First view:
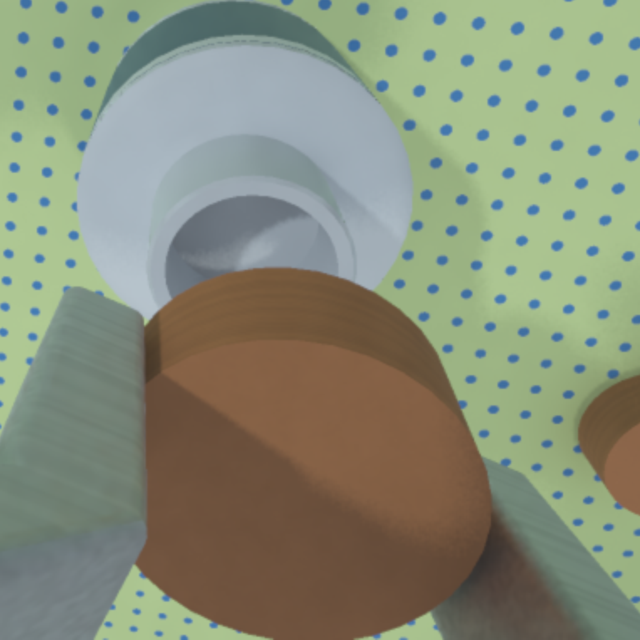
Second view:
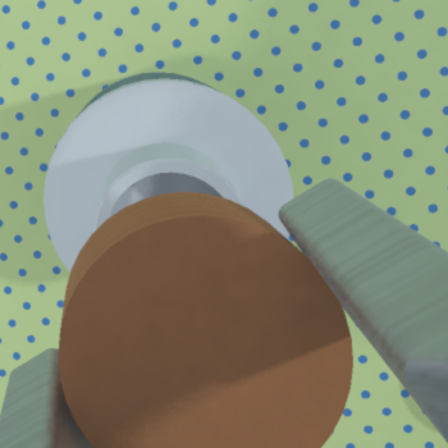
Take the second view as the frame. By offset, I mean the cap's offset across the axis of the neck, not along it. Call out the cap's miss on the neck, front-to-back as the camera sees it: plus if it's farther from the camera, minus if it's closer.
+1.0 mm
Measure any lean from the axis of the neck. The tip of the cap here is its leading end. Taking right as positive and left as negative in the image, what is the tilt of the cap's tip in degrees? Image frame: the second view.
-4°
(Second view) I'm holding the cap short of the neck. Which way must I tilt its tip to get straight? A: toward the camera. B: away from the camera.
A
